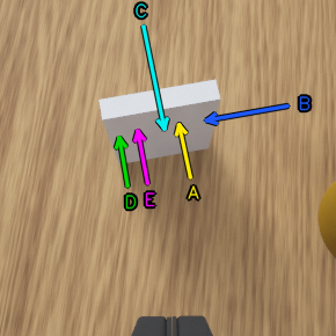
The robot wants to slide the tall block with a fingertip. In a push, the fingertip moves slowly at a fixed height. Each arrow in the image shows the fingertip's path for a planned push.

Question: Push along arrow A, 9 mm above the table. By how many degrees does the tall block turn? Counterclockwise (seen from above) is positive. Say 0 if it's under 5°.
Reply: 27
